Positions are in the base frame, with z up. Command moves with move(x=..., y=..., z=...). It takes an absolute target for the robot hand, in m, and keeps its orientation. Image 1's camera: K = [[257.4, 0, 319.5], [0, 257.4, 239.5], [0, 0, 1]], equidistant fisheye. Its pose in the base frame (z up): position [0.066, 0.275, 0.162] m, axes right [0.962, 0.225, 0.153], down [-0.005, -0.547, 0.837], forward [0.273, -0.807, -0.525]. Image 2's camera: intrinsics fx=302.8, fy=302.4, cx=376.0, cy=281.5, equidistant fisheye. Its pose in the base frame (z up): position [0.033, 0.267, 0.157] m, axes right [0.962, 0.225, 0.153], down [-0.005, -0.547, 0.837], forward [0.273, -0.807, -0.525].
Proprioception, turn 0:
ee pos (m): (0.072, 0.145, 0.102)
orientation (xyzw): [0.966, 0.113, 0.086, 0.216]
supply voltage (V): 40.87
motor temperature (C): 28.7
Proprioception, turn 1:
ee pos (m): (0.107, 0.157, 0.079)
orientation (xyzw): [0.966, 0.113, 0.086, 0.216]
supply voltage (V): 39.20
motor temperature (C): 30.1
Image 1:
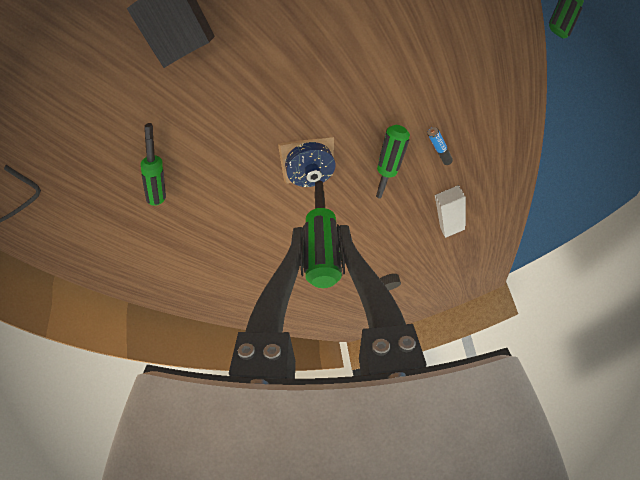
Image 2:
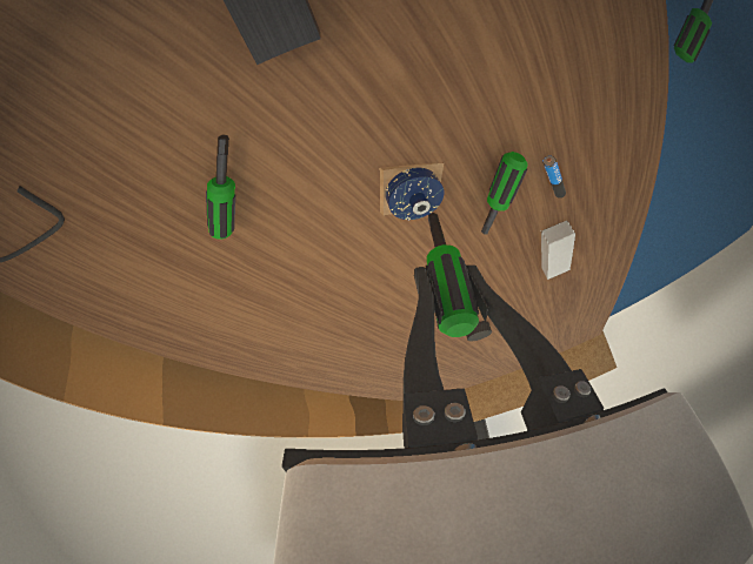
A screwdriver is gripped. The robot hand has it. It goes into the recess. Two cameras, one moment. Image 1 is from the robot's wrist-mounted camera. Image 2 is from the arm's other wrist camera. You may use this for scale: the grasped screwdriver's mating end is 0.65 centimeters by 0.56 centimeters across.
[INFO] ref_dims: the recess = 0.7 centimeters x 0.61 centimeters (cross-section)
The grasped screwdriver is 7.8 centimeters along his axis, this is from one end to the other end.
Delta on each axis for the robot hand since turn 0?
(0.035, 0.012, -0.023)
